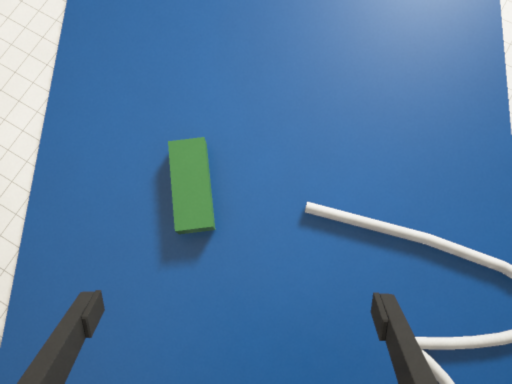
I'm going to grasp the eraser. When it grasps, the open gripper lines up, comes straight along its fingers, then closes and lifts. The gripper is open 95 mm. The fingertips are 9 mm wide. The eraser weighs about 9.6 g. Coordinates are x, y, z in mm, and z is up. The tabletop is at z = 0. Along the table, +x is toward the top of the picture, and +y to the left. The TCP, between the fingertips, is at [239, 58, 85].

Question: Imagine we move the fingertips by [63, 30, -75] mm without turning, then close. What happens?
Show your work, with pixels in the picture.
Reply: Open fingertips: [106, 184] and [278, 185]
Their height above the table: 10 mm
Way in: clear.
The fingers overlap it by 5 mm from their tips.
Width at the pads: 21 mm
Once gripped, the pads press on it about 10° from head-on.
Weight: about 9.6 g
Center of mass: [191, 185]
The pads can hold that.
Answer: It's held firmly, and lifts cleanly.

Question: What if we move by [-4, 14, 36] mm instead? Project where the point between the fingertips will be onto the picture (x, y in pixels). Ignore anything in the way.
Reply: [177, 314]

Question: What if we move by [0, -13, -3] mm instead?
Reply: [272, 300]

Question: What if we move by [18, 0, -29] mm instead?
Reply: [241, 259]

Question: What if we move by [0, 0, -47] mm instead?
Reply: [242, 302]

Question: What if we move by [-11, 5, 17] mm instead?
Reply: [216, 336]
